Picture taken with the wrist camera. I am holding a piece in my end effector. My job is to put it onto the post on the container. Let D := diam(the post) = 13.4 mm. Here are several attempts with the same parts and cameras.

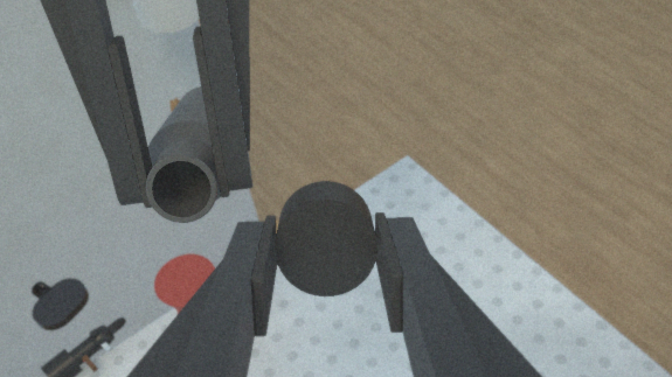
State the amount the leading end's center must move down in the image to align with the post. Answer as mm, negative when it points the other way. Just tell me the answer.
-7.5
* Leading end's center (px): [325, 226]

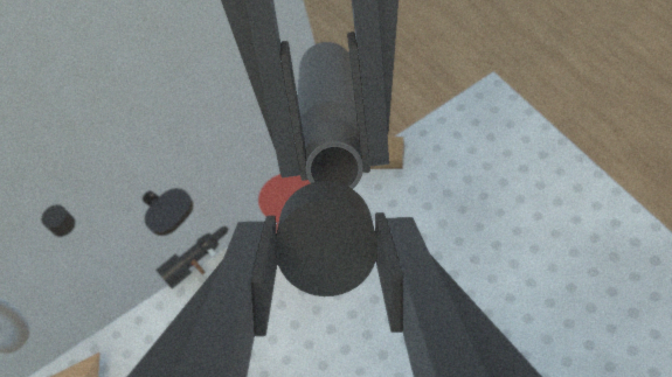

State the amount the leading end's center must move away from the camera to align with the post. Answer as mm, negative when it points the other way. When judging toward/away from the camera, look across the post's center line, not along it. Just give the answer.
0.2
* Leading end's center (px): [325, 226]

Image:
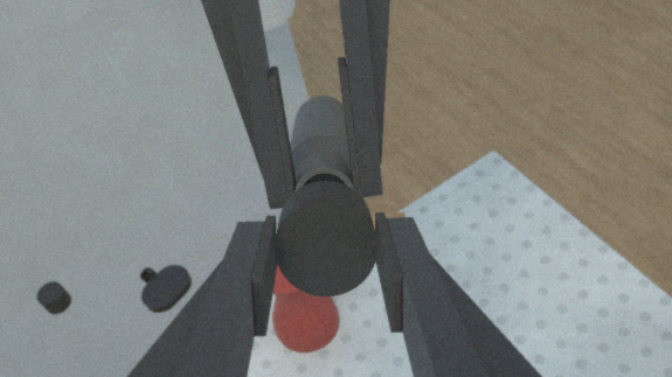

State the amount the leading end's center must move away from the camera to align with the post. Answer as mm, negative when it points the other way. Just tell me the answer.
0.0
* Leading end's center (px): [325, 226]

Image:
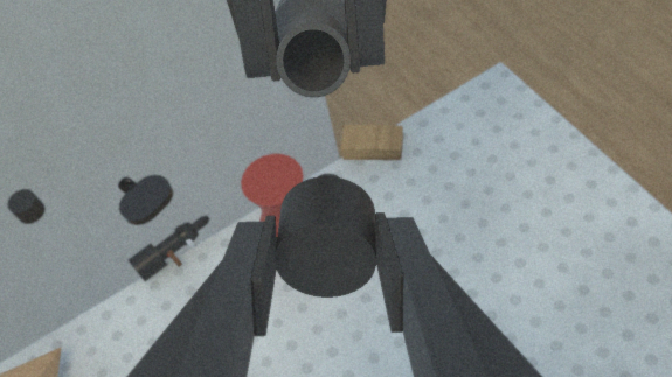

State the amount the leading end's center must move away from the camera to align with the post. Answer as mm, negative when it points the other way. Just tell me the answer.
-28.3
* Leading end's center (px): [327, 213]

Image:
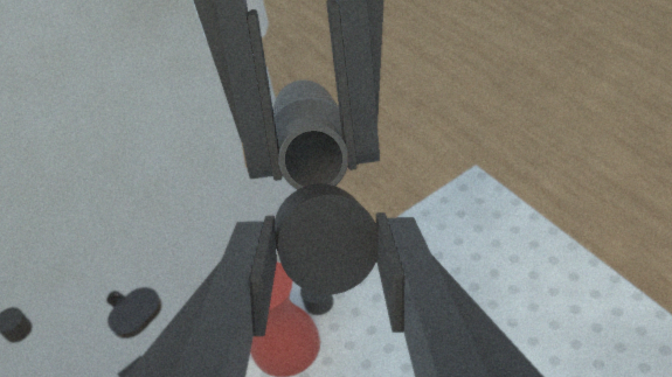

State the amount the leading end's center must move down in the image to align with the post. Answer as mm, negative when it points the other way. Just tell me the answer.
-13.5
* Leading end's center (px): [319, 229]

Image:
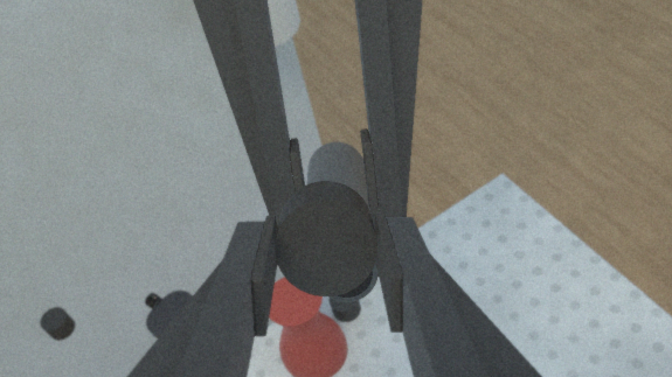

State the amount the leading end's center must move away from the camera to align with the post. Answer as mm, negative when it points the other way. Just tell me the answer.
14.2
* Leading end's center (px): [325, 226]

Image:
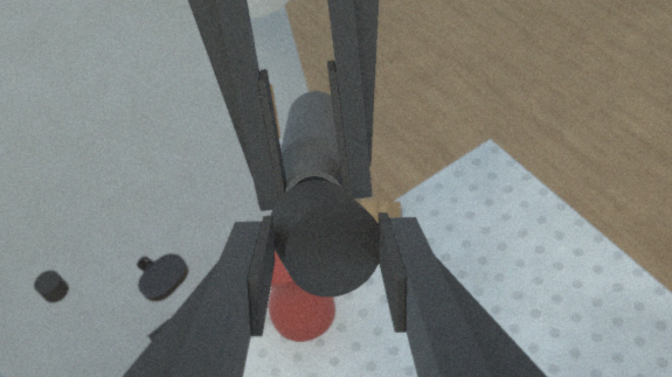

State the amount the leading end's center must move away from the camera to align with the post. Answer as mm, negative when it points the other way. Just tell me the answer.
1.8
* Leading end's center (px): [313, 224]

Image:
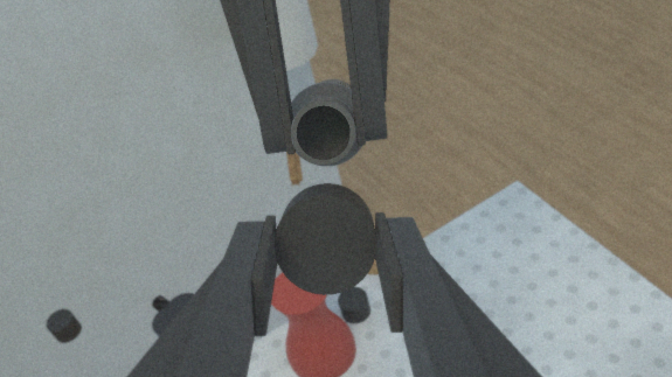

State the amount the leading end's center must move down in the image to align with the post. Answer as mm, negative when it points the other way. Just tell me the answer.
-17.6
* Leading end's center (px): [327, 229]
